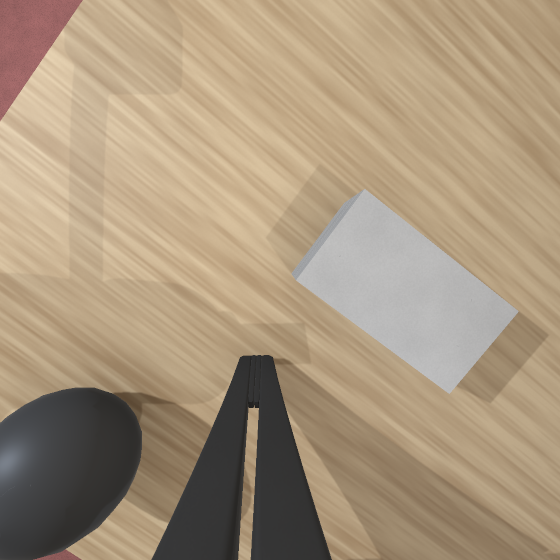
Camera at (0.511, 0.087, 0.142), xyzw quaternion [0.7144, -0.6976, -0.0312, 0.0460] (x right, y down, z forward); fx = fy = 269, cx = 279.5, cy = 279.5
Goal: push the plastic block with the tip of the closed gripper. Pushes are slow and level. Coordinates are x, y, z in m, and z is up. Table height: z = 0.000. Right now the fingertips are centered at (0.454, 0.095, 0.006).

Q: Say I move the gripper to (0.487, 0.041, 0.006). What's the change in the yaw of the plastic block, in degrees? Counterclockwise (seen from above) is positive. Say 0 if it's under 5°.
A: 0
